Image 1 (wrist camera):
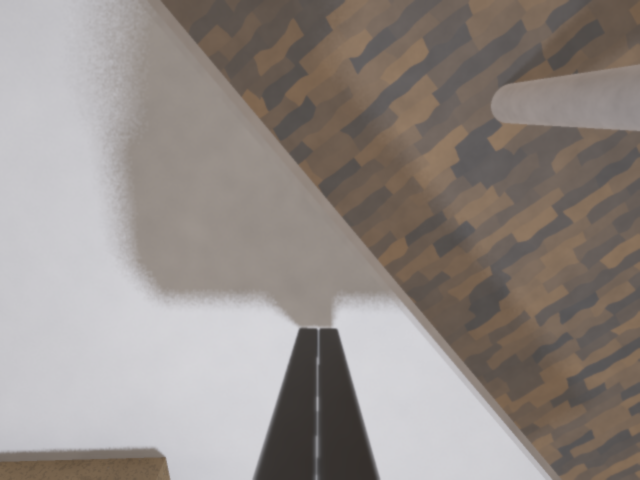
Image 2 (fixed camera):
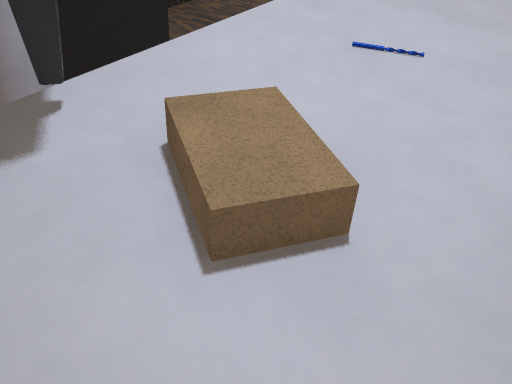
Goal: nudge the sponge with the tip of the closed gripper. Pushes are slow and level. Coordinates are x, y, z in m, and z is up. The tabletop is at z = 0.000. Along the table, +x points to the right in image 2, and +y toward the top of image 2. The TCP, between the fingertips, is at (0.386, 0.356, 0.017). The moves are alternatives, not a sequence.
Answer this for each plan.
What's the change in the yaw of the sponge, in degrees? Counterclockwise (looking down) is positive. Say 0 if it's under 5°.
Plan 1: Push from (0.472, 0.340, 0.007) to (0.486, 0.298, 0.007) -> 7
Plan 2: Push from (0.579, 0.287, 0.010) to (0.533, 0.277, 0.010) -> 0
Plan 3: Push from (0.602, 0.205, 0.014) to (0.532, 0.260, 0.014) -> 0
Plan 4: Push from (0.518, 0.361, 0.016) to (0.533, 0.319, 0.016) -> -8
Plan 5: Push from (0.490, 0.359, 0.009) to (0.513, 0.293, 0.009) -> 0
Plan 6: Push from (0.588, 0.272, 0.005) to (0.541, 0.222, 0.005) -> -30
